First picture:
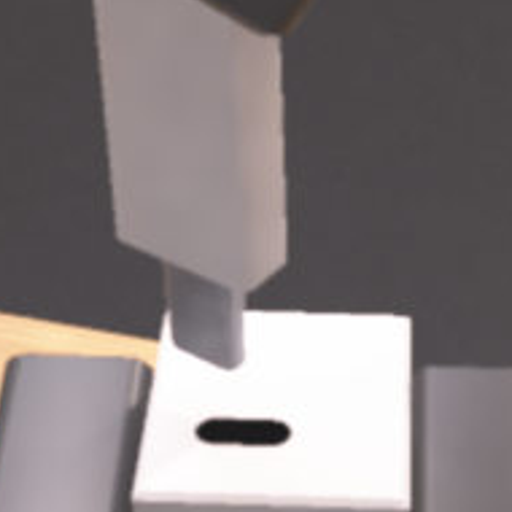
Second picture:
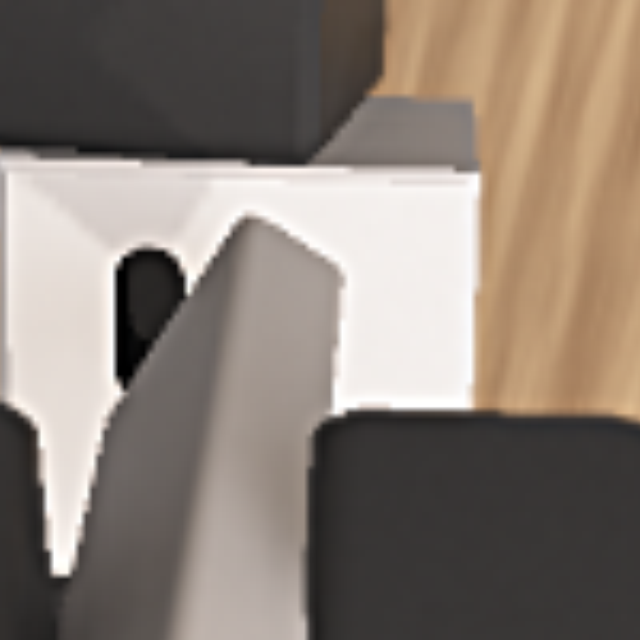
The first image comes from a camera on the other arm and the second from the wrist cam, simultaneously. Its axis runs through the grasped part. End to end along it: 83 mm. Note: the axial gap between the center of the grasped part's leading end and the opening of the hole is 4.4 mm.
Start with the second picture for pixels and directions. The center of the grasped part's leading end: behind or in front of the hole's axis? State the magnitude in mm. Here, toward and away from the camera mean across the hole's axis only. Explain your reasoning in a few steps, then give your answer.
The second picture: tip at (234, 293), hole at (149, 325)
The first picture: tip at (208, 352), hole at (243, 431)
Let g be the gap along the axis, d the offset away from the second picture's camera, and s the offset to the right in the second picture
s ≈ 3.5 mm
In the second picture it looks -2.4 mm out along the axis: 0.28 g + 0.96 d - 0.03 s = -2.4
In the first picture it looks 6.3 mm out along the axis: 0.74 g - 0.2 d + 0.64 s = 6.3
Solving: g = 4.5 mm, d = -3.7 mm
Answer: in front, 3.7 mm
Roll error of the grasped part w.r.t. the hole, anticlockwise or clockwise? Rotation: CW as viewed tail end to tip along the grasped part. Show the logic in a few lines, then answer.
Across its tip, its midline runs from (211, 279) to (256, 307)
Matched to the hole, that would run from (207, 292) to (260, 294)
So it's rolled about 32° clockwise
Answer: clockwise
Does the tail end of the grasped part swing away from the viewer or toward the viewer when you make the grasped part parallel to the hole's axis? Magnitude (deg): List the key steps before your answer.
If it were straight, the grasped part would be seen about 16° from end-on
It's seen about 16° from end-on
Its tail end leans 16 - 16 = 0°
Answer: 0°
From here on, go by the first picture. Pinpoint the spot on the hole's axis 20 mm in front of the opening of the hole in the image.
(233, 215)
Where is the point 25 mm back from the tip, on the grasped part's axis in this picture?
(188, 57)
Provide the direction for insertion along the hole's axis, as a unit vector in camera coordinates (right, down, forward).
[-0.02, 0.70, 0.71]
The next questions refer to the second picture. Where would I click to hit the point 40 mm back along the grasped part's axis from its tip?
(183, 592)
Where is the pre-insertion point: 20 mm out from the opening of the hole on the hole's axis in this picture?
(118, 456)
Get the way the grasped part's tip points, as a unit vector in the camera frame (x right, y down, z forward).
[-0.02, -0.39, 0.92]
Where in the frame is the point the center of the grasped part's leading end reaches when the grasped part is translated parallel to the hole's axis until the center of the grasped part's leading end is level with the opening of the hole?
(238, 268)
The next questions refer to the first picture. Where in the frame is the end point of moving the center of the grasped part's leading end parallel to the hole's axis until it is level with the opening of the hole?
(211, 395)
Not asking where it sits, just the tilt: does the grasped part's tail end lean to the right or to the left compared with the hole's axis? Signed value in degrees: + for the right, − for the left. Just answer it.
0
